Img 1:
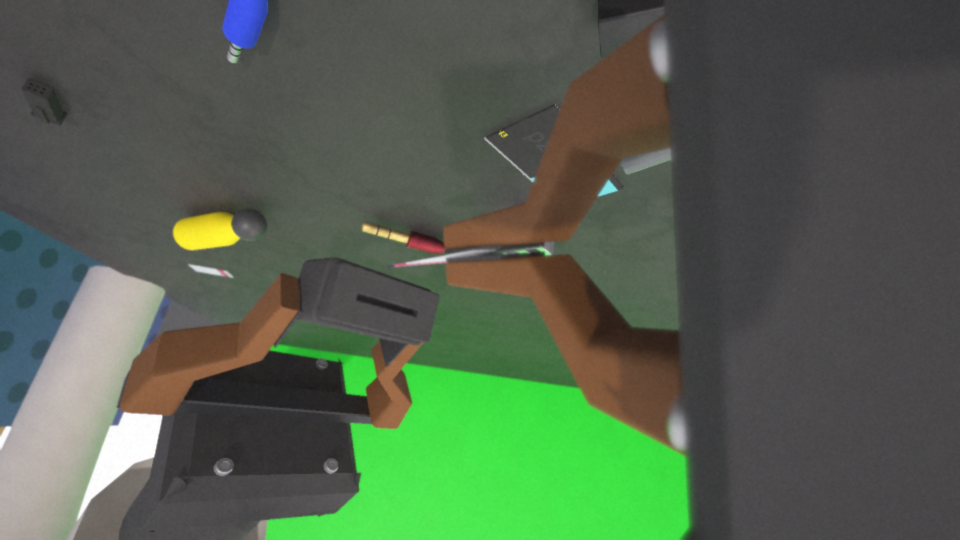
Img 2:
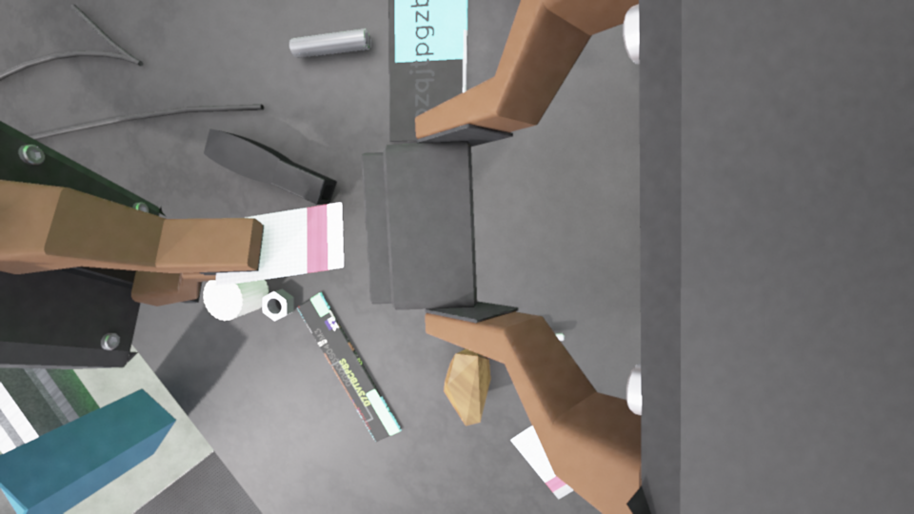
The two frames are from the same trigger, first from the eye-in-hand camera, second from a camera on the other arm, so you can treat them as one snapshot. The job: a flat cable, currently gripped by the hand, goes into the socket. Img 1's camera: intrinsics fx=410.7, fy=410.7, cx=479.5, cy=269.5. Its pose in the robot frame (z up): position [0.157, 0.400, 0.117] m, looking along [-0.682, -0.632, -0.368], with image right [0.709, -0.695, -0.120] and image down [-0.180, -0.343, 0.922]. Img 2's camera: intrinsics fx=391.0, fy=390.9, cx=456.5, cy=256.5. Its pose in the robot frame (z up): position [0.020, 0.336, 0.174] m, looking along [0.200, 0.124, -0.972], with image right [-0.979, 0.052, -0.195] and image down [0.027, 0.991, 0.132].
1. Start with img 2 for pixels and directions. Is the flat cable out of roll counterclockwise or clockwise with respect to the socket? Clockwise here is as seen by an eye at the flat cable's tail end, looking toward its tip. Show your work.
Across its tip, its midline runs from (341, 203) to (343, 266)
Matched to the socket, that would run from (337, 200) to (348, 267)
So it's rolled about 22° counterclockwise
Final answer: Counterclockwise
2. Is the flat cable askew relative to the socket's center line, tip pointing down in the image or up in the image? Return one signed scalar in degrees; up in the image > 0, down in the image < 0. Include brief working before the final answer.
Tip at (342, 234)
20 mm back along its center line: (272, 244)
If it were straight, that would be at (270, 237)
The difference has a component of 7.6 px down in the image
At about 3.67 px/mm, that's 7.6 / 3.67 = 2.1 mm
Its tail end leans asin(2.1 / 20) = 6° that way, so its tip points up in the image
Final answer: +6
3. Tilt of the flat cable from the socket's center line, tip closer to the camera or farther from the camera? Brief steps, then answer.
Tip at (342, 234)
20 mm back along its center line: (272, 244)
If it were straight, that would be at (270, 237)
The difference has a component of 1.0 px farther from the camera
At about 1.84 px/mm, that's 1.0 / 1.84 = 0.5 mm
Its tail end leans asin(0.5 / 20) = 1° that way, so its tip points closer to the camera
Final answer: Closer
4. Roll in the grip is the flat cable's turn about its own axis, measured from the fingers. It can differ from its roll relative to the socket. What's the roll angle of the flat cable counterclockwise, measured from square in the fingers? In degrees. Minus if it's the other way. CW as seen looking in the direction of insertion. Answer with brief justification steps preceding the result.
Across its tip, its midline runs from (341, 203) to (343, 266)
Square in the fingers, that would run from (341, 203) to (343, 266)
So it's rolled about 0°
Final answer: 0
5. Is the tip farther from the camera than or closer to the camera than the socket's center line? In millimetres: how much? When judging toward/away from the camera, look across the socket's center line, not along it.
11.7 mm farther
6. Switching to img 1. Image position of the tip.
(419, 264)
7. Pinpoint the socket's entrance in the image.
(389, 305)
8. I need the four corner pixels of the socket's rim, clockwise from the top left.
(358, 292), (418, 310), (417, 316), (356, 299)
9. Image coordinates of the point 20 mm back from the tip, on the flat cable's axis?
(463, 256)
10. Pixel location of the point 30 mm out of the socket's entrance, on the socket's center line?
(458, 311)
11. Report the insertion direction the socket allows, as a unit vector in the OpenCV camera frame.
[-0.68, 0.02, 0.73]
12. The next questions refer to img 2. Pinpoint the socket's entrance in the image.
(373, 229)
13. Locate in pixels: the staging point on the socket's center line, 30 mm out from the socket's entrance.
(250, 234)
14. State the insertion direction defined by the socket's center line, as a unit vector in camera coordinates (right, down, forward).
[1.00, -0.04, -0.03]
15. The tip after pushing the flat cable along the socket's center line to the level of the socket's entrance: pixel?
(384, 232)
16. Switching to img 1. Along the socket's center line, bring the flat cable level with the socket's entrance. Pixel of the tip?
(397, 265)
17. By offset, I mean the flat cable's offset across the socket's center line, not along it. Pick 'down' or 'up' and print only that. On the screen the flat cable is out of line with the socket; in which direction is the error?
up
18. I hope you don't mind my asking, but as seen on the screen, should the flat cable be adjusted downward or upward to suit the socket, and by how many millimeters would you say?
Downward, 11.5 mm
